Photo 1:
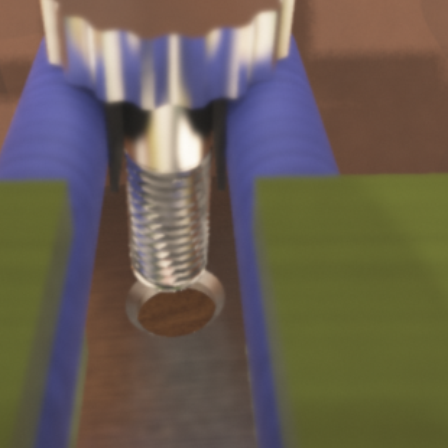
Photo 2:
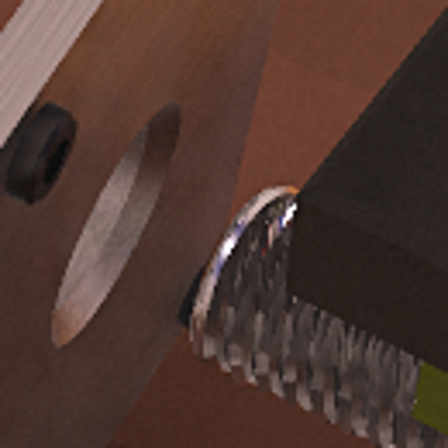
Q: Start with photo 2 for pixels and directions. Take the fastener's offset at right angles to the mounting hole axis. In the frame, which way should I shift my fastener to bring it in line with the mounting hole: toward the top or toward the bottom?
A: bottom
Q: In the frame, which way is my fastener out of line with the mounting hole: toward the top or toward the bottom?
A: top
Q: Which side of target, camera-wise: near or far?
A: Near.
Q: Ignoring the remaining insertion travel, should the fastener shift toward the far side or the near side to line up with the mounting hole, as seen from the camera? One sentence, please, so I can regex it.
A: It should shift toward the far side.
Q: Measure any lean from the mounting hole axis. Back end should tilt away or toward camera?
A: away
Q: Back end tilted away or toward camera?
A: toward
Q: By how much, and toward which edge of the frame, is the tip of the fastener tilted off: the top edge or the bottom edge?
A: 2° toward the bottom edge
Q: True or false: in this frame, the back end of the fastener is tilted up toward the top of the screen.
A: True
